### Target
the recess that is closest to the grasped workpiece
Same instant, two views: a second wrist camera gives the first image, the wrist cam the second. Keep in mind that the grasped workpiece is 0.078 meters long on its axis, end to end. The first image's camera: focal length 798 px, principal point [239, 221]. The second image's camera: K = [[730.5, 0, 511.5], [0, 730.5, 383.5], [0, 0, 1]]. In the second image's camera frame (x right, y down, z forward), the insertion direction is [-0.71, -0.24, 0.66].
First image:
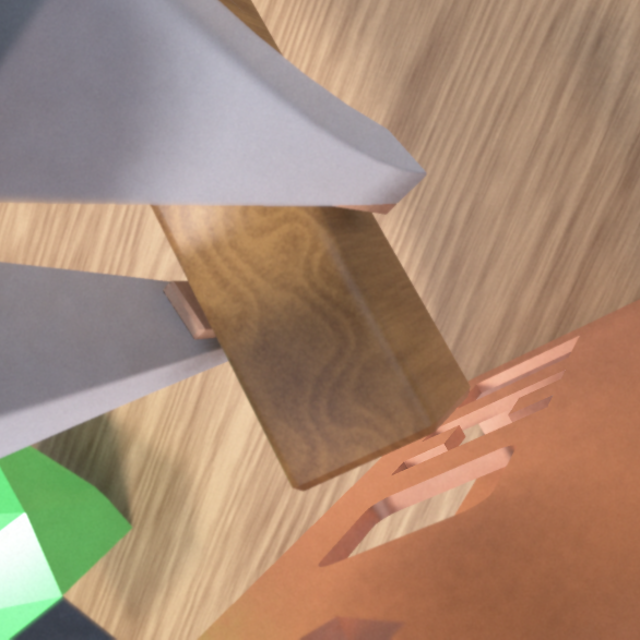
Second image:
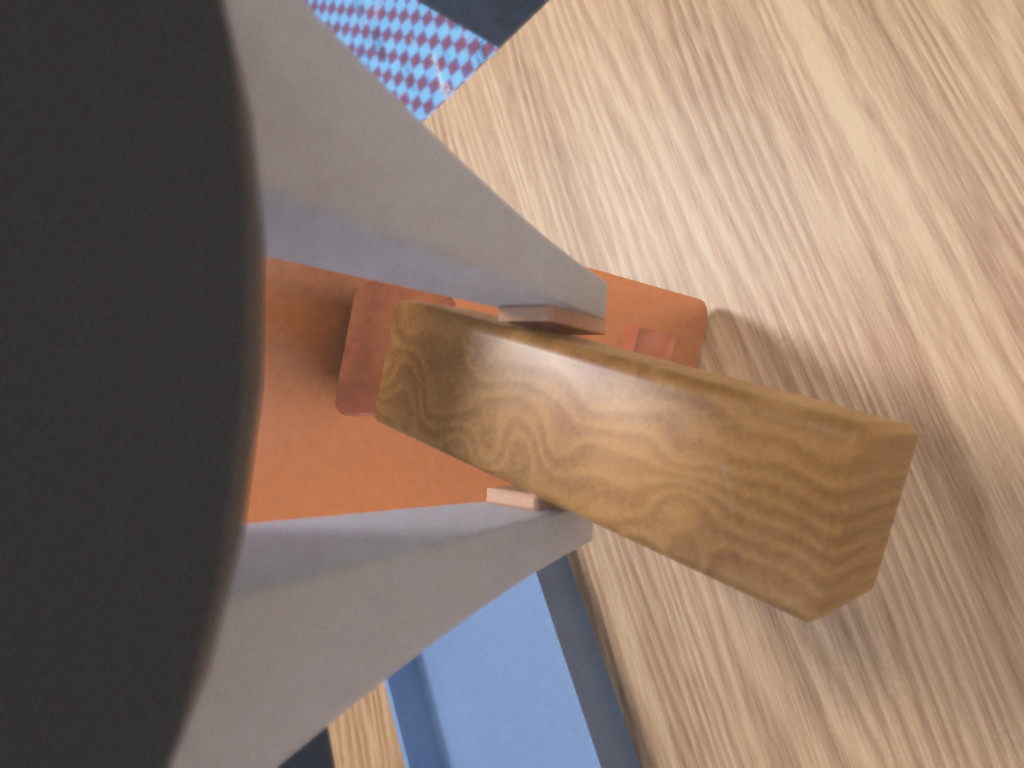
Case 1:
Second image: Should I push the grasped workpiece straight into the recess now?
Yes. It's lined up and straight, so guide it straight in.

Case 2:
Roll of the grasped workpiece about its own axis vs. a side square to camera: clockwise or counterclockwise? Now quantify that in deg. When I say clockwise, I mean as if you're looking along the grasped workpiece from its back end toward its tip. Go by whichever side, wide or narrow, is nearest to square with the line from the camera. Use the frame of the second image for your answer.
11 deg counterclockwise
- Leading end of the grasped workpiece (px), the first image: [388, 441]
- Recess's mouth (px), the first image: [420, 502]
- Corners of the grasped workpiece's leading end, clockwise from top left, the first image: [299, 493], [352, 448], [469, 394], [434, 432]
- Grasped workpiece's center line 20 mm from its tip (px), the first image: [317, 310]
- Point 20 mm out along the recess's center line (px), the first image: [347, 367]
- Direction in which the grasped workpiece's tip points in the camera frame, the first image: [0.46, 0.87, -0.21]
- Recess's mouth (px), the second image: [399, 353]
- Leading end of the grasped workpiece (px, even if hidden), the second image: [429, 364]
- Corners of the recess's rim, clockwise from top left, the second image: [357, 278], [459, 298], [435, 417], [331, 415]
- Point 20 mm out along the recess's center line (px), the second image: [470, 378]
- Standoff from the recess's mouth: 8.8 mm
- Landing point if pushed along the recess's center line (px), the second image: [400, 353]
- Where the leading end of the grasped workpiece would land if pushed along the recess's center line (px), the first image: [421, 502]

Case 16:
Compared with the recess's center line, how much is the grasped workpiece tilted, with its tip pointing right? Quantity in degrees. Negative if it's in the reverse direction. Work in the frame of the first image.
0
